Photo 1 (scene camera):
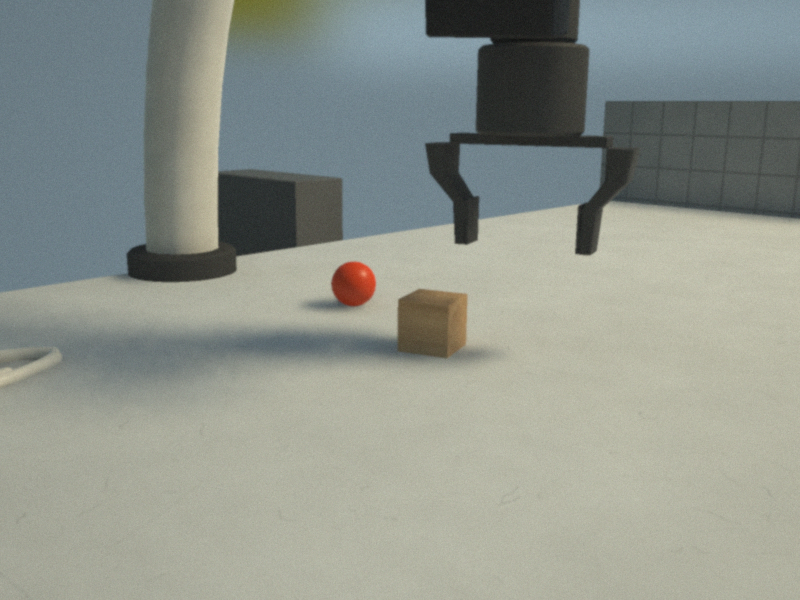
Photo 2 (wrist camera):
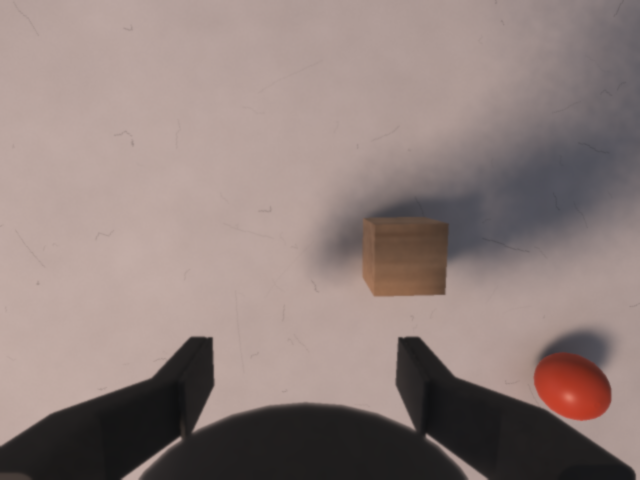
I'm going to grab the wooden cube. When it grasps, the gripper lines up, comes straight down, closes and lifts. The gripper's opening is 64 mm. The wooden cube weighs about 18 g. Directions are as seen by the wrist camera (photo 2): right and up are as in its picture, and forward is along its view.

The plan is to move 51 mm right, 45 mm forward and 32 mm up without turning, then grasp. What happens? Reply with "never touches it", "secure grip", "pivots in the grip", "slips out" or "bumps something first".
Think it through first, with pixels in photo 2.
Open fingertips: (350, 259) and (480, 261)
Their height above the table: 12 mm
Way in: clear.
The fingers overlap it by 19 mm from their tips.
Width at the pads: 30 mm
Once gripped, the pads press on it head-on.
Weight: about 18 g
Center of mass: (400, 253), 4 mm horizontally from the middle of where it's gripped
The pads can hold that.
Answer: secure grip
